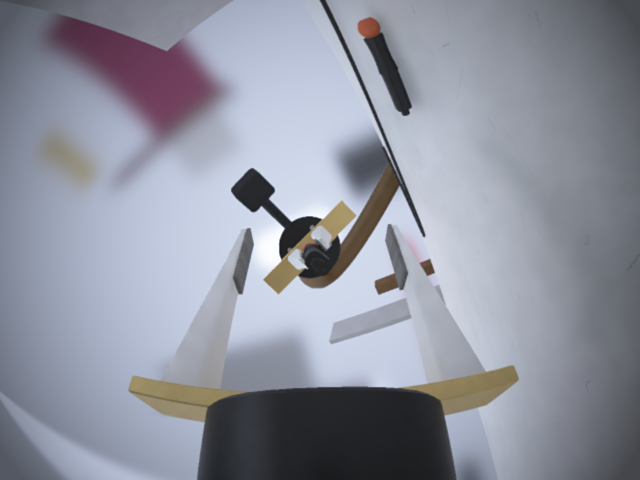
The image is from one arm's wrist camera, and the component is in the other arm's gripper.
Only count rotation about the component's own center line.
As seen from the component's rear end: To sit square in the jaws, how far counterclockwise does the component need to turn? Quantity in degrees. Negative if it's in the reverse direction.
10
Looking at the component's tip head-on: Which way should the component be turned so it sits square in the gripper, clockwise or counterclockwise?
clockwise
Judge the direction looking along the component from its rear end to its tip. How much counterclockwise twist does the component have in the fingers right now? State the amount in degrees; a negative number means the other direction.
-10
